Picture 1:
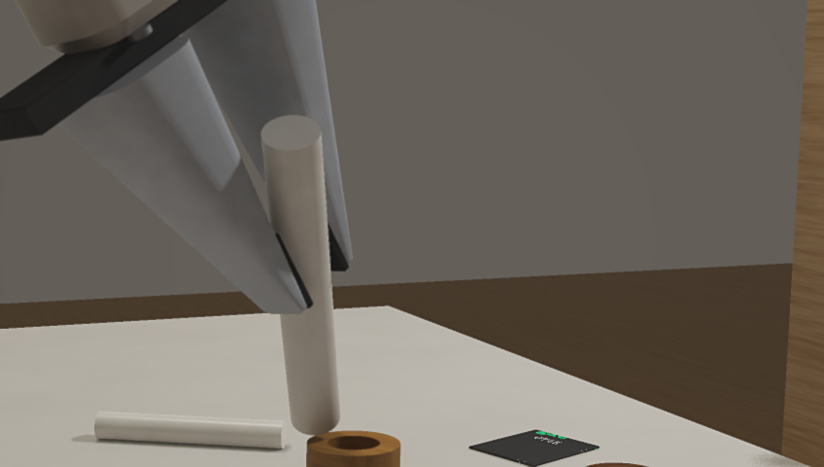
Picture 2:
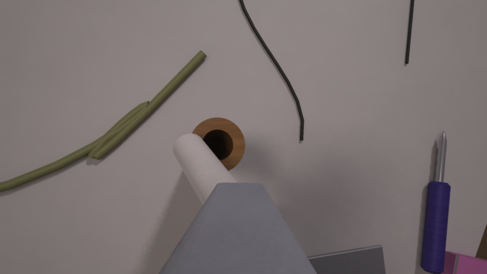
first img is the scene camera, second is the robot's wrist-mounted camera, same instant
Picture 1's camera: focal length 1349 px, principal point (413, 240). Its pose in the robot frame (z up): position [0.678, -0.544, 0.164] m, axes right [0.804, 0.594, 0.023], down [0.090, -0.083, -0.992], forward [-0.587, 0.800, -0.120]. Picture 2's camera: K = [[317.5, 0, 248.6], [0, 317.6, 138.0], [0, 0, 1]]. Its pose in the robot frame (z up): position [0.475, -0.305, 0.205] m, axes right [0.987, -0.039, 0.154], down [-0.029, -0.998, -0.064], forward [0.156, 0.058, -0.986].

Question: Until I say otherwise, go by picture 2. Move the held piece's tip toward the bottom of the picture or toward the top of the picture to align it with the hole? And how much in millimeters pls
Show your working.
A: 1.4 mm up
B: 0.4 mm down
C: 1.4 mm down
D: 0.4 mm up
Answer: Leading end at (188, 148), hole at (217, 145)
Gap along the axis ≈ 4.6 mm
Pushed straight in, it lands at (189, 148)
Its miss has a component of 3.5 px toward the bottom of the picture
Scale that way ≈ 2.51 px/mm
Offset = 3.5 / 2.51 = 1.4 mm
Answer: A

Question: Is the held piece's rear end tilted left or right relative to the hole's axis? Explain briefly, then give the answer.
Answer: Leading end at (188, 148)
20 mm back along its center line: (206, 173)
If it were straight, that would be at (186, 146)
The difference has a component of 19.9 px right
At about 3.12 px/mm, that's 19.9 / 3.12 = 6.4 mm
Its rear end leans asin(6.4 / 20) = 19° that way, so its leading end points left
Answer: right

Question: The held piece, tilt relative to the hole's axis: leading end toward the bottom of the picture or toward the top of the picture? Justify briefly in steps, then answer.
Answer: Leading end at (188, 148)
20 mm back along its center line: (206, 173)
If it were straight, that would be at (186, 146)
The difference has a component of 27.6 px toward the bottom of the picture
At about 3.08 px/mm, that's 27.6 / 3.08 = 9.0 mm
Its rear end leans asin(9.0 / 20) = 27° that way, so its leading end points toward the top of the picture
Answer: up
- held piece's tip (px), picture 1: (315, 416)
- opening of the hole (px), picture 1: (353, 442)
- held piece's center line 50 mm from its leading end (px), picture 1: (302, 260)
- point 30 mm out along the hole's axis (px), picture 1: (356, 318)
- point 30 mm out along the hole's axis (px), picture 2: (222, 140)
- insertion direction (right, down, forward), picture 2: [-0.15, 0.06, 0.99]
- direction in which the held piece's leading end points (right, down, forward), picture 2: [-0.44, -0.40, 0.80]
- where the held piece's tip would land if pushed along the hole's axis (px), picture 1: (315, 435)
